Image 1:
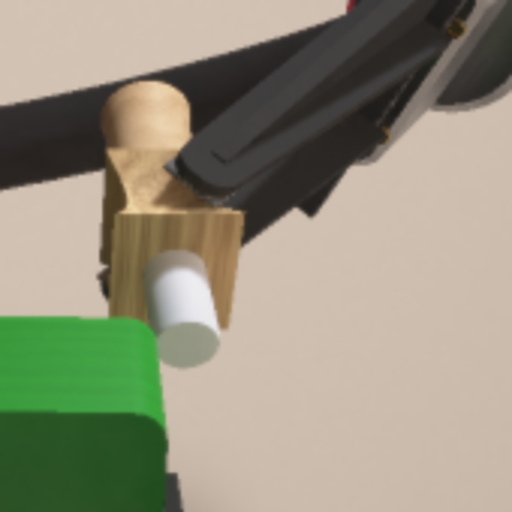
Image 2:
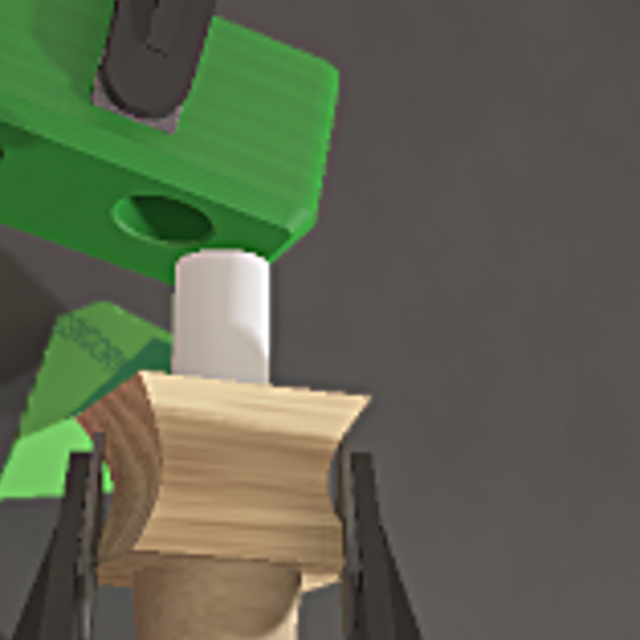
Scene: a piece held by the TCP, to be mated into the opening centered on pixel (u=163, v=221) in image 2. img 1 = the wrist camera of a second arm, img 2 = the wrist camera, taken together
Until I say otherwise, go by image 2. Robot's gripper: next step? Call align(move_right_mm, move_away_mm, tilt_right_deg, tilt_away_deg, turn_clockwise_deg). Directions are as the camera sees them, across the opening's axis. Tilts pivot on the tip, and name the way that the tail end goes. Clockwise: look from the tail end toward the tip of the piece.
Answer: align(-7.7, 15.7, -11, -7, 0)
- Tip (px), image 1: (187, 345)
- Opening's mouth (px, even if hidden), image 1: (71, 407)
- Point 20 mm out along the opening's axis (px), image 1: (71, 328)
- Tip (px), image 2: (222, 264)
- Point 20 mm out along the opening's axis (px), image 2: (126, 377)
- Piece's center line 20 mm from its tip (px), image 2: (219, 452)
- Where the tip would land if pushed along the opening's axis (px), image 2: (241, 173)
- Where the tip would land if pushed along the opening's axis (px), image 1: (194, 392)
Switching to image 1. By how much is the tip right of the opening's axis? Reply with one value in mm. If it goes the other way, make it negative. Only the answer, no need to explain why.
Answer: 17.5
